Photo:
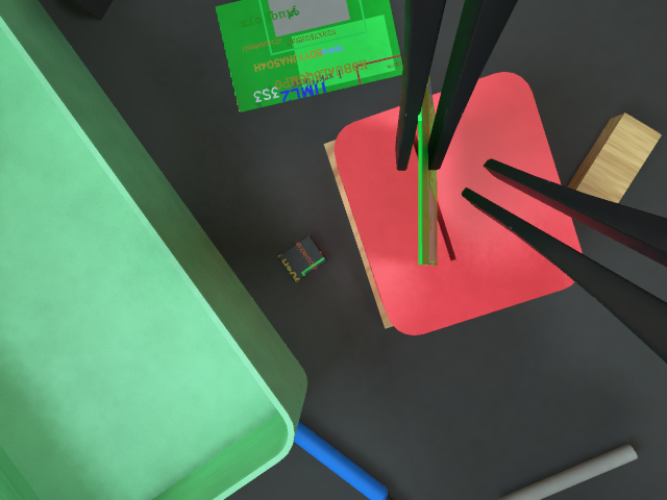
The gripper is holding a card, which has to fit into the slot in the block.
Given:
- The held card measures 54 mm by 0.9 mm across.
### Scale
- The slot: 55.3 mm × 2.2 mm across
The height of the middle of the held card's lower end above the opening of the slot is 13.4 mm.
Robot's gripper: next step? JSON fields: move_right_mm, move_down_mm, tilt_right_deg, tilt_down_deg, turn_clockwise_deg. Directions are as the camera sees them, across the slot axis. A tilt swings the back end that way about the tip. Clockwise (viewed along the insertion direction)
{"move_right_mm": 1.4, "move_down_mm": -0.4, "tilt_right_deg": 12, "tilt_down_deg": 5, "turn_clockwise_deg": -18}
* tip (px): (435, 195)
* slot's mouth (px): (433, 196)
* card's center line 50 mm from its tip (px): (429, 171)
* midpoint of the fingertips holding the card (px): (416, 161)
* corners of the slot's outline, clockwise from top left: (410, 134), (415, 132), (456, 258), (451, 260)
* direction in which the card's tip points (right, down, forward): [0.24, 0.03, 0.97]
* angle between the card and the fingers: 27°
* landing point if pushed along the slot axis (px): (430, 197)
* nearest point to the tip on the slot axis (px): (439, 194)
